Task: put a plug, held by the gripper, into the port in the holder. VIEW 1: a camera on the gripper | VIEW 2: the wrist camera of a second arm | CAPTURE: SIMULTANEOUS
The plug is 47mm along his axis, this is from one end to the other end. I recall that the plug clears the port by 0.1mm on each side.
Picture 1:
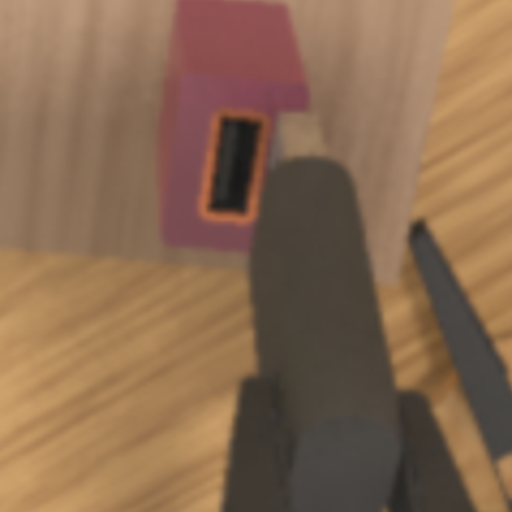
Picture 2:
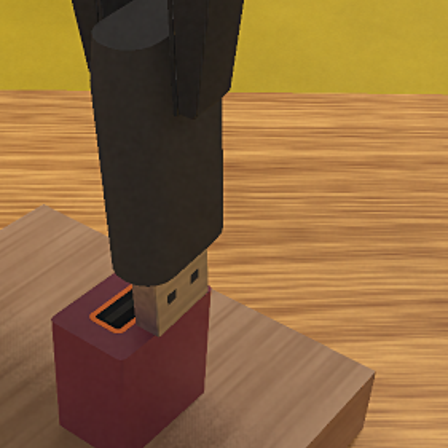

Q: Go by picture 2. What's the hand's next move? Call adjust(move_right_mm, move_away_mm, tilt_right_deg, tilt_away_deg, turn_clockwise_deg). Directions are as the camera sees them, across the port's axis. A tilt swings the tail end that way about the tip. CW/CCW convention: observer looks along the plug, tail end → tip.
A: adjust(-5.9, 2.0, 4, 5, 0)
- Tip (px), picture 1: (289, 157)
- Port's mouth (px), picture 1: (234, 166)
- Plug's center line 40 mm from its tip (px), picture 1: (330, 431)
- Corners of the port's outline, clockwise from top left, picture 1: (220, 115), (263, 119), (247, 216), (206, 212)
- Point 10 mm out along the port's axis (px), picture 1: (241, 214)
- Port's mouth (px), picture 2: (133, 303)
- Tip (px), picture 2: (172, 308)
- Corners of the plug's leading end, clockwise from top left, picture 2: (135, 325), (185, 279), (209, 291), (159, 338)
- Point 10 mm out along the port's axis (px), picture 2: (133, 249)
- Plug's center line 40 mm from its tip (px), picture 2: (157, 67)
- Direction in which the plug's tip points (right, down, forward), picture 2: [0.03, 0.70, 0.71]
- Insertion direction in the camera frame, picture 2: [-0.04, 0.76, 0.65]
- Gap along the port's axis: 0.08 cm
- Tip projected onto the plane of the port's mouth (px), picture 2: (172, 312)
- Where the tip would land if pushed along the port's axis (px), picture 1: (289, 154)
